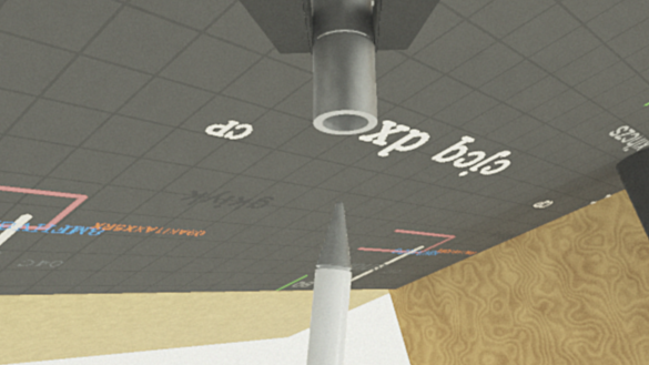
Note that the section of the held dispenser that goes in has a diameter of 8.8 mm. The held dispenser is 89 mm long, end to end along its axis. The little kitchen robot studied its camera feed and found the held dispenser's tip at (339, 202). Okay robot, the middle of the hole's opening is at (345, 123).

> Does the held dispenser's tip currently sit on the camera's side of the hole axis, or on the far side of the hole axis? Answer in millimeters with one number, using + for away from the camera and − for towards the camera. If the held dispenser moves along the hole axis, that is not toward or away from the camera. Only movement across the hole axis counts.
36.1
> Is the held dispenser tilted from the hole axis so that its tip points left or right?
Right
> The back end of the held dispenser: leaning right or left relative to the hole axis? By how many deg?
Left, 6°
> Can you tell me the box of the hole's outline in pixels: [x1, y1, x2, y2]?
[322, 113, 368, 131]
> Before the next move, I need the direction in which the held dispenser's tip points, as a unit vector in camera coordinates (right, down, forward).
[0.08, -0.95, 0.31]
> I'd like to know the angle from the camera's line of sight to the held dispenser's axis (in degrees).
76°
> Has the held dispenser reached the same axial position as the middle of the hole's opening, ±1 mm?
No
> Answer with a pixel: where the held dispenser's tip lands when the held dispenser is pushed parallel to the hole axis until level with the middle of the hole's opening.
(339, 174)
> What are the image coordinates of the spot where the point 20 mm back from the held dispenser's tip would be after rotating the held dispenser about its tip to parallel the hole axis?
(341, 280)
